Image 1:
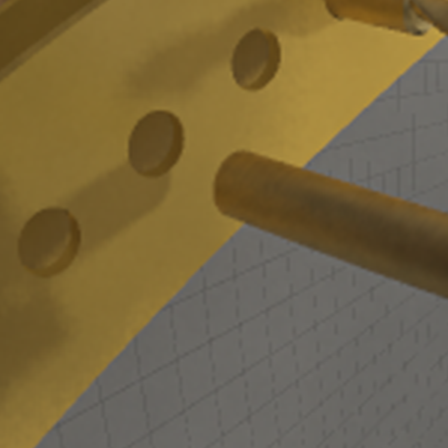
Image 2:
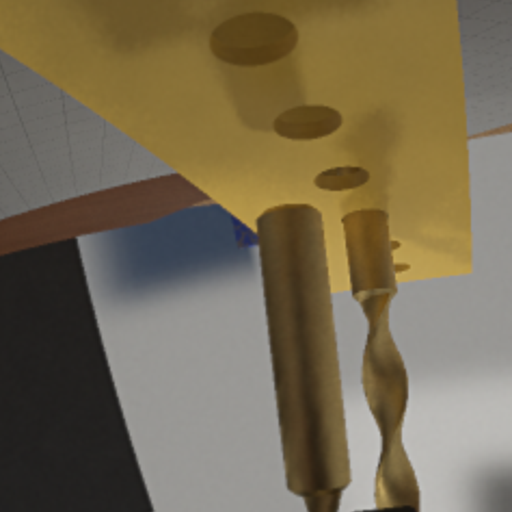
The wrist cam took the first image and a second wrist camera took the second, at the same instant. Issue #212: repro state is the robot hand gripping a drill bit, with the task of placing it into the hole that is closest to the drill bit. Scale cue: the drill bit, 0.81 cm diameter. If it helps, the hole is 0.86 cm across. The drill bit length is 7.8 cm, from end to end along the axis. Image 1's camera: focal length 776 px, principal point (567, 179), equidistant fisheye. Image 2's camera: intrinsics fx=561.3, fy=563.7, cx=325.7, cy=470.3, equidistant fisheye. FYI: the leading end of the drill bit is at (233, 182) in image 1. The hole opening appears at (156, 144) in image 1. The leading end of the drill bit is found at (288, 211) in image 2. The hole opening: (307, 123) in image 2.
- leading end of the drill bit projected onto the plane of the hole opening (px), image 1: (184, 157)
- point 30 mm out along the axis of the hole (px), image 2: (335, 356)
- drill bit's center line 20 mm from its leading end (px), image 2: (306, 370)

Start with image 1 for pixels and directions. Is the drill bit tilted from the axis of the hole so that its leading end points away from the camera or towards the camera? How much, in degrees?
4° towards

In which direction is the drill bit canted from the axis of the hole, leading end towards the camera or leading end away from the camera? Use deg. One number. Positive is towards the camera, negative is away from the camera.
4

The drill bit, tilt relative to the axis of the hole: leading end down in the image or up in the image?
down

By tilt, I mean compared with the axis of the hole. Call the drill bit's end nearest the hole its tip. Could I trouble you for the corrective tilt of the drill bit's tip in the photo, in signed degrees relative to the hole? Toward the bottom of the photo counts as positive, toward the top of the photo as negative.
-4°

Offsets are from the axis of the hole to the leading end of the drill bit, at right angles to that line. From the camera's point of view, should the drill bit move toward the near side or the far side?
Toward the near side.

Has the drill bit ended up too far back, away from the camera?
Yes
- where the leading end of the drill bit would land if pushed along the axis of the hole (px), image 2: (280, 139)
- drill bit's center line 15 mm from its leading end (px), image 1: (327, 215)
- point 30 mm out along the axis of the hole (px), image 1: (318, 222)
